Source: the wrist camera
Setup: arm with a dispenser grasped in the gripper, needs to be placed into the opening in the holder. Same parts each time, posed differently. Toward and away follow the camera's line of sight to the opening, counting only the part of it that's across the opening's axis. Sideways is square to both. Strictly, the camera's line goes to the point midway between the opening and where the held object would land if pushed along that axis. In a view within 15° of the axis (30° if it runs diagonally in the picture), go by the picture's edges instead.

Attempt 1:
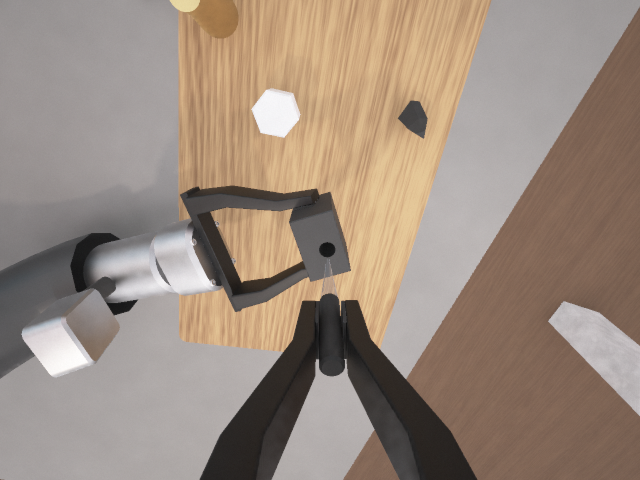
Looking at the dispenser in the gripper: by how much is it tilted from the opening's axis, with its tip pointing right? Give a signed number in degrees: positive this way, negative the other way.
0.0

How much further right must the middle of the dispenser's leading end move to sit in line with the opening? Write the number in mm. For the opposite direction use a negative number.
-0.1
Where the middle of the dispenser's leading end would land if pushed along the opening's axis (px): (327, 249)

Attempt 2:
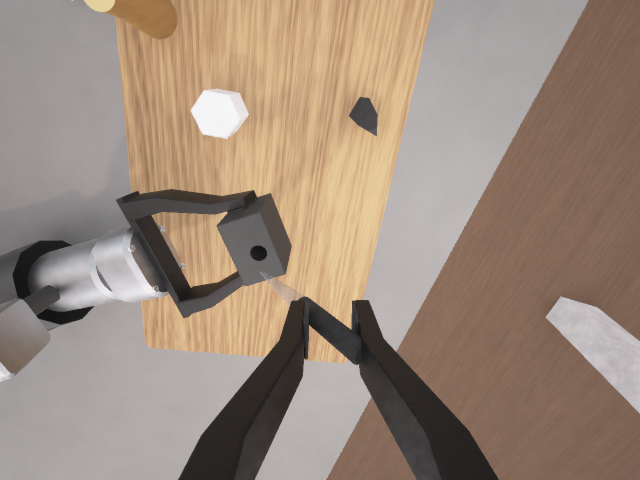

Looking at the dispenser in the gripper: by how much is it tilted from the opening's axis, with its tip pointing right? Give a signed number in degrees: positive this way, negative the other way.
-29.6

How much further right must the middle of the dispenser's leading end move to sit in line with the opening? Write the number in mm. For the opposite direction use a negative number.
-5.3
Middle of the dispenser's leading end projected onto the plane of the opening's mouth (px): (266, 258)
